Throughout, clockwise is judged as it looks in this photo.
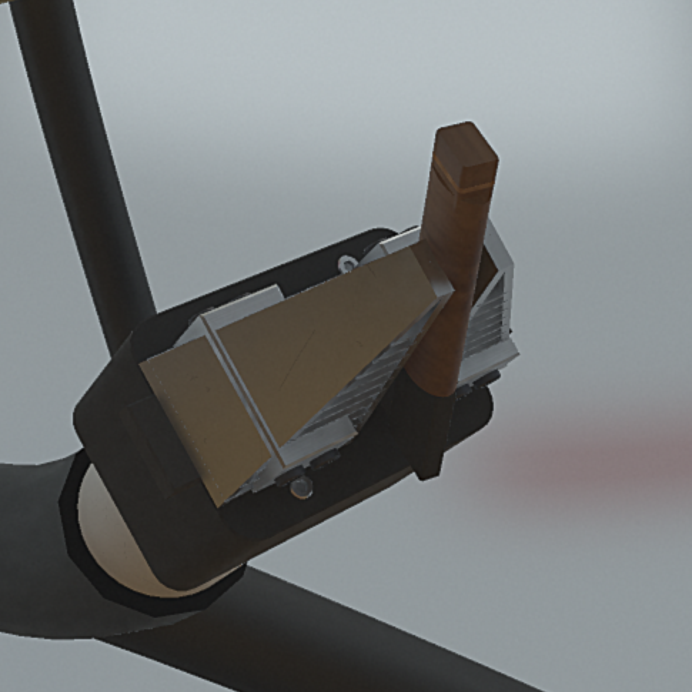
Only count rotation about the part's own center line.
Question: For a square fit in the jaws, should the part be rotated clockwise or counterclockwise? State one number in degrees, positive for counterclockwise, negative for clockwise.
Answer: 12.2
